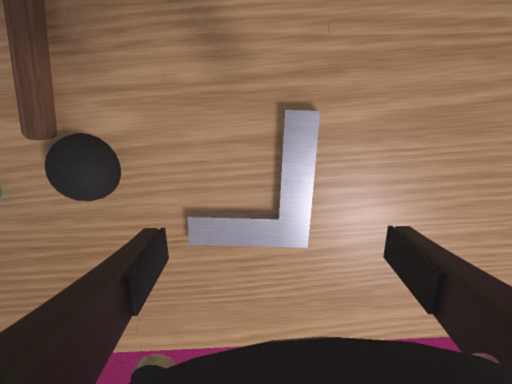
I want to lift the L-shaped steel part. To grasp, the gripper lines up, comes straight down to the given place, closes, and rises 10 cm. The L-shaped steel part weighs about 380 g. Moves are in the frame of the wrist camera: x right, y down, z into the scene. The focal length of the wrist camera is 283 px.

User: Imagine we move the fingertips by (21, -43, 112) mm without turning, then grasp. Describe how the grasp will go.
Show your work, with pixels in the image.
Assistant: Open fingertips: (241, 159) and (344, 158)
Their height above the table: 8 mm
Way in: clear.
The fingers overlap it by 3 mm from their tips.
Width at the pads: 24 mm
Once gripped, the pads press on it head-on.
Weight: about 380 g
Center of mass: (270, 201), 42 mm horizontally from the middle of where it's gripped
The pads can hold that.
Answer: It's held firmly, and lifts cleanly.

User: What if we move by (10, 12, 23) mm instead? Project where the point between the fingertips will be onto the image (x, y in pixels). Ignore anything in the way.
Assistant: (294, 260)

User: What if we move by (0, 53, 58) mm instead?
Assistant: (268, 318)

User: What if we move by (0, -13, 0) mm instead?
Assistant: (275, 207)

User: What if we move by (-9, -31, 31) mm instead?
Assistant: (251, 164)
